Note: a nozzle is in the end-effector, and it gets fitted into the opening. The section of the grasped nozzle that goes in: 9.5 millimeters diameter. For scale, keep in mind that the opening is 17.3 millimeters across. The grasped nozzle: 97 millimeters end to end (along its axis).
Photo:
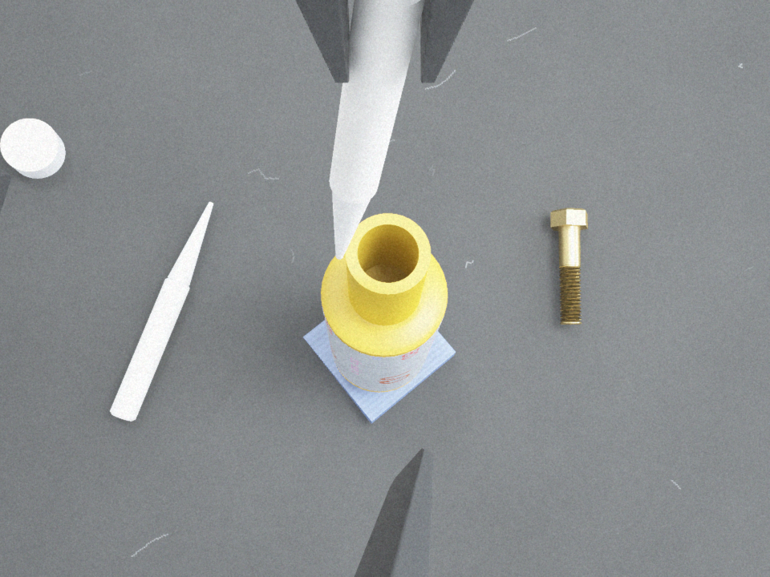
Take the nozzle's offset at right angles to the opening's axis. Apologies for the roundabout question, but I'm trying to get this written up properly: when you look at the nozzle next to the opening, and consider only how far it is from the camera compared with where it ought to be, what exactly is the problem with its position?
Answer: It's too close to the camera

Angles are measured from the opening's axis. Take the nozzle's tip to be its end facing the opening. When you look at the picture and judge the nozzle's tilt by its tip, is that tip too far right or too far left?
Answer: The tip is too far left.

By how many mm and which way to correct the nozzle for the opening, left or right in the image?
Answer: 13.2 mm right

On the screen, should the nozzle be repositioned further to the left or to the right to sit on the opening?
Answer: It should be repositioned further to the right.

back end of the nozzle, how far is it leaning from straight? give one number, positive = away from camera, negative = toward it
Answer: +7.0°

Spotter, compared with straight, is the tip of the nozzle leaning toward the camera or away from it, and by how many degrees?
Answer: Toward the camera, 7.0°
